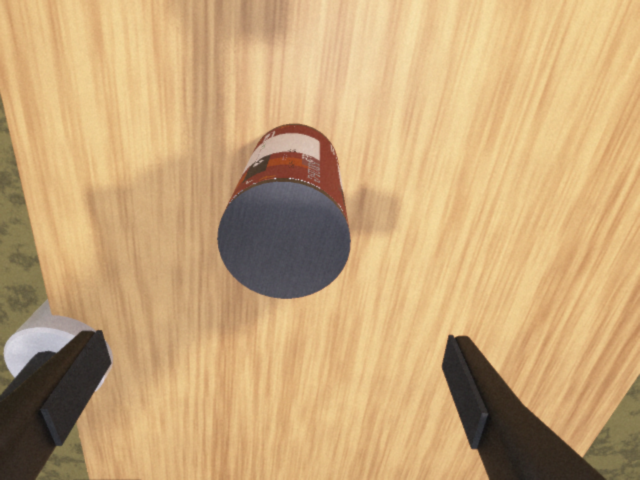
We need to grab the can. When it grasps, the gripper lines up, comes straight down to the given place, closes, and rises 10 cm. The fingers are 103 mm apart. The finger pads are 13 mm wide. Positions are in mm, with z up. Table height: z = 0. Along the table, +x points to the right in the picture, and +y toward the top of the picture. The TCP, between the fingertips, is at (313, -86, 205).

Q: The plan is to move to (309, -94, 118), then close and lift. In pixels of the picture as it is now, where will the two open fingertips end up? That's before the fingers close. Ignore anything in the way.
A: (182, 237) and (387, 241)

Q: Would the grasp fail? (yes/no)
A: no

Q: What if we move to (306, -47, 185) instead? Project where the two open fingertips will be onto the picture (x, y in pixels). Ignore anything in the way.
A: (83, 202) and (422, 208)
